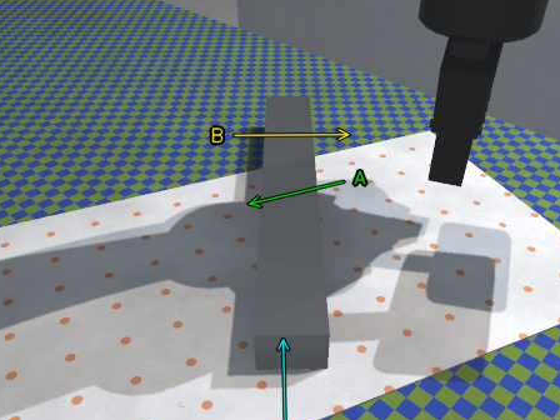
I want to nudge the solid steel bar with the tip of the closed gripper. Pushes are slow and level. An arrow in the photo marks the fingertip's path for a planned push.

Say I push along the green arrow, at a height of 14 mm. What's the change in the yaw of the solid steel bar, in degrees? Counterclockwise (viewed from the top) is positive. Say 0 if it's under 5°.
10
